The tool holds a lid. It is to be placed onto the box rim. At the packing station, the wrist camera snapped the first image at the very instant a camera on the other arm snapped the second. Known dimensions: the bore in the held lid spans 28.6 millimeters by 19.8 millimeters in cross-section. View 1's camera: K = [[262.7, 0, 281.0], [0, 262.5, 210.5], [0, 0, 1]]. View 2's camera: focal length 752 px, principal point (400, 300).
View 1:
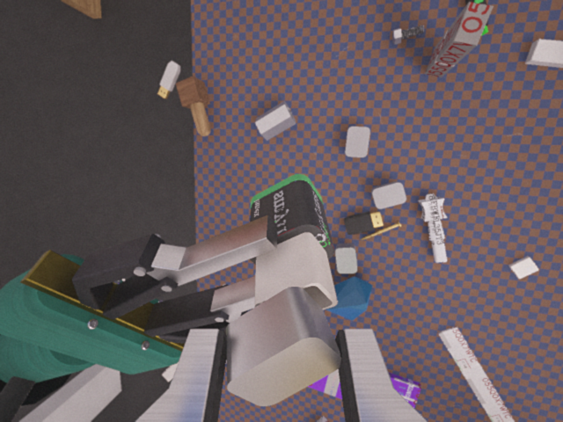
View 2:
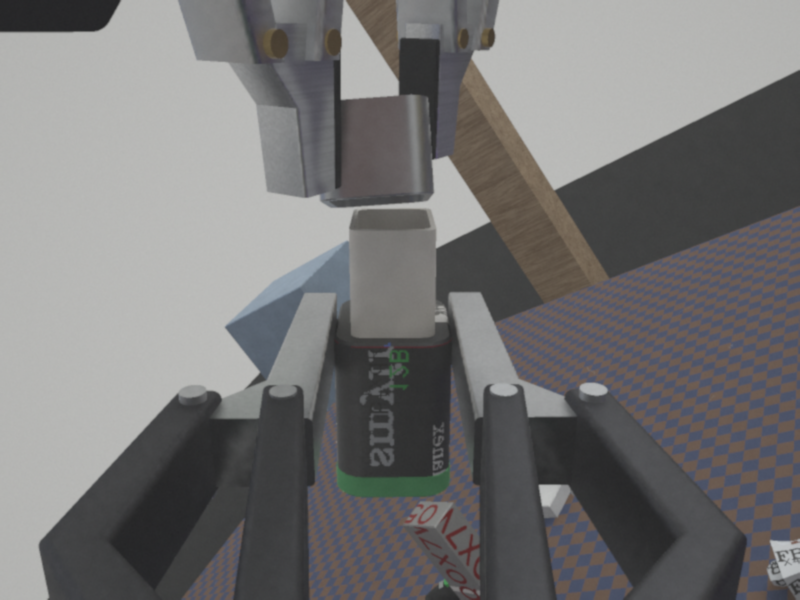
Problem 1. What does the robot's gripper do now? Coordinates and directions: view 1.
Swing the lid's tail end 9° left and 10° away from the camera, pivoting on its leading end. Shift the lid 7.9 mm right and 0.8 mm towards the camera. Then push it straight on.
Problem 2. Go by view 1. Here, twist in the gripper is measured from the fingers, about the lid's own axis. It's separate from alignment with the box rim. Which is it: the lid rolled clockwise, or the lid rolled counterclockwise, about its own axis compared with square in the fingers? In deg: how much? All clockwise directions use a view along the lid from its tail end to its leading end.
counterclockwise, 33°
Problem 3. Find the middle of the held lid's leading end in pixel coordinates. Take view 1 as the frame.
(275, 320)
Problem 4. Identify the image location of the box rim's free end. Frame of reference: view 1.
(296, 305)
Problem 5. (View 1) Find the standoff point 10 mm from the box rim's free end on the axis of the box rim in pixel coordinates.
(298, 331)
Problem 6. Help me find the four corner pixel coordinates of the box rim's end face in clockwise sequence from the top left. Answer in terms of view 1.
(251, 305), (317, 280), (339, 304), (278, 324)
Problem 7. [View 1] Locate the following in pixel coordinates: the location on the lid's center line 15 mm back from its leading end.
(284, 360)
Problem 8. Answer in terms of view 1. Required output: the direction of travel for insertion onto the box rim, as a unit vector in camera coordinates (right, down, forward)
[-0.05, -0.66, 0.75]
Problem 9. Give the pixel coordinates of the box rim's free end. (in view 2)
(392, 218)
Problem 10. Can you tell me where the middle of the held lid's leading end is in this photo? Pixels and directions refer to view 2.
(378, 201)
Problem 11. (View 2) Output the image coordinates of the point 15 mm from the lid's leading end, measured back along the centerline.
(373, 132)
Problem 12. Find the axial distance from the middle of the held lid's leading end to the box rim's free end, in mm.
5.2 mm
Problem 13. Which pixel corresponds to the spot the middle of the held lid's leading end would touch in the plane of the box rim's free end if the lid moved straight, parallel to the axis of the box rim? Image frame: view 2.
(378, 224)
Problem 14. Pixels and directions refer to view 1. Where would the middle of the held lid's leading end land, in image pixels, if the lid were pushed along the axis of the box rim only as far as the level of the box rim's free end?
(275, 307)
